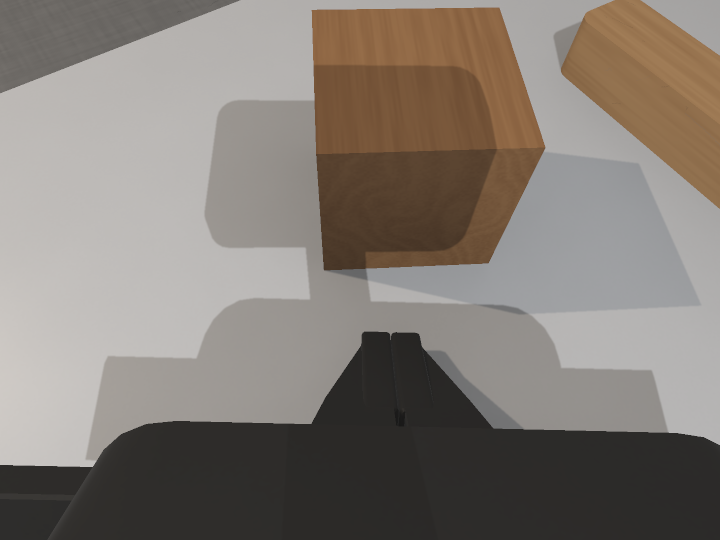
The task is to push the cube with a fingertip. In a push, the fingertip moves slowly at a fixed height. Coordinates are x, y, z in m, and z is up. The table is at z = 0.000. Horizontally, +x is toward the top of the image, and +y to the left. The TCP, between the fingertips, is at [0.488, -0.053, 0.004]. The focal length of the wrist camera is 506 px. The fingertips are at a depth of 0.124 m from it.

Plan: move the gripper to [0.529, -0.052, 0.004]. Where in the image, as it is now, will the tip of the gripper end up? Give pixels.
[381, 208]

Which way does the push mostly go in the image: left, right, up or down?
up

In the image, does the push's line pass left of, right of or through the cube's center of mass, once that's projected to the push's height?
Left of it

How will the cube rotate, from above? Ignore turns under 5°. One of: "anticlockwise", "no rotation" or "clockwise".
clockwise
